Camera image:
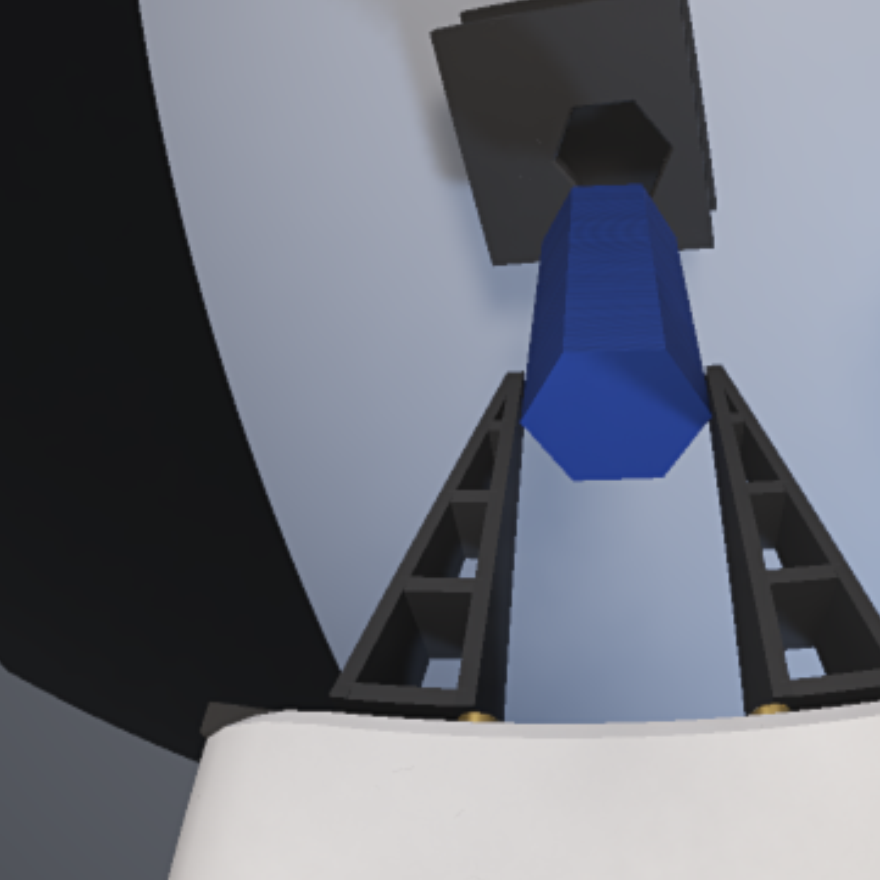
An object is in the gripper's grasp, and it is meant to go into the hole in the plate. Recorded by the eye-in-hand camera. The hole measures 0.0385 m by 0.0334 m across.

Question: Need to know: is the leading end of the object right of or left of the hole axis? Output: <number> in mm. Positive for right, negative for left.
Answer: 8.1

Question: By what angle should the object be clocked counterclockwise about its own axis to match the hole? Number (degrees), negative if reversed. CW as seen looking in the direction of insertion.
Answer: 8

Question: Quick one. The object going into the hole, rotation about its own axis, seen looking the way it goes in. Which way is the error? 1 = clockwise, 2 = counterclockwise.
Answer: 1

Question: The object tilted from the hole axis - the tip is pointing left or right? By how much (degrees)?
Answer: left, 9°

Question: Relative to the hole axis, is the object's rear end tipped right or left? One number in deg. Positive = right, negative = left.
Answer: 9

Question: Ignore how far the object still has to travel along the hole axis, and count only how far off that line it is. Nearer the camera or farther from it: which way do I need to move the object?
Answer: Nearer the camera.

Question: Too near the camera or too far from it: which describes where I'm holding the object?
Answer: Too far from it.

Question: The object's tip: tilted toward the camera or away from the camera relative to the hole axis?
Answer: away

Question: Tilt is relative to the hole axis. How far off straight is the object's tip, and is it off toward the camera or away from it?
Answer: 5°, away from the camera
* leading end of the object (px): [609, 238]
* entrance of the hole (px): [611, 154]
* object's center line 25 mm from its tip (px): [610, 282]
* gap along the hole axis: 39.3 mm
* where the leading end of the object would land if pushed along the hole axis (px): [627, 183]
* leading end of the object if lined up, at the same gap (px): [590, 206]
